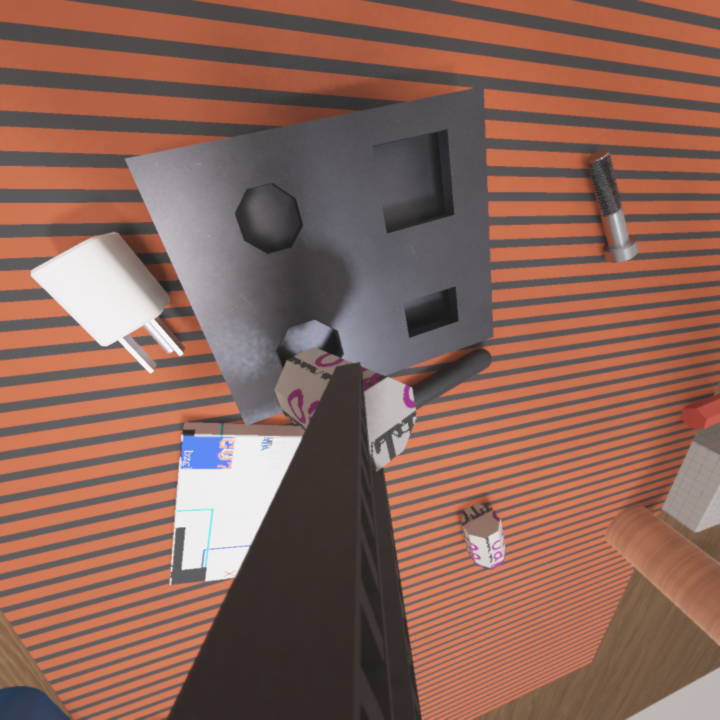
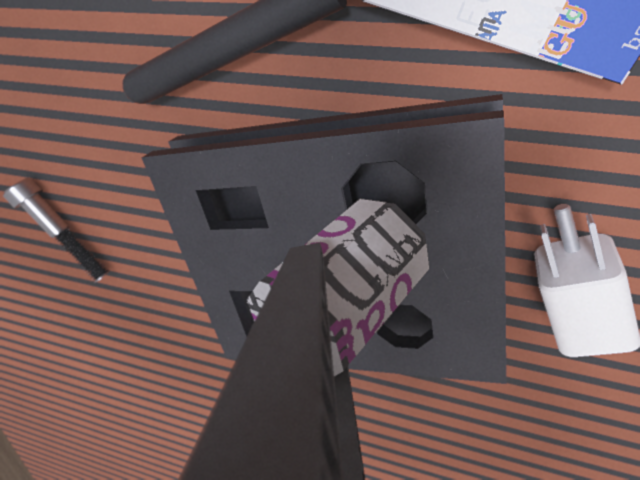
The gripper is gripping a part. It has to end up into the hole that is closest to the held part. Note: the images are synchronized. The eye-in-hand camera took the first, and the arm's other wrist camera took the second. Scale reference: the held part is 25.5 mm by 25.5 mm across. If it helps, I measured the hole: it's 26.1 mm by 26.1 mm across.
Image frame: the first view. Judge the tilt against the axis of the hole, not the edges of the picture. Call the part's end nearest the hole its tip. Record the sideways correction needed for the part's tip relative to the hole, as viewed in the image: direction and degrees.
Right, 20°
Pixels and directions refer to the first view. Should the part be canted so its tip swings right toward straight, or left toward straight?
Right
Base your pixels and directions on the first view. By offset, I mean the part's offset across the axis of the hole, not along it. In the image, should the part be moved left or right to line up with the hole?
Right
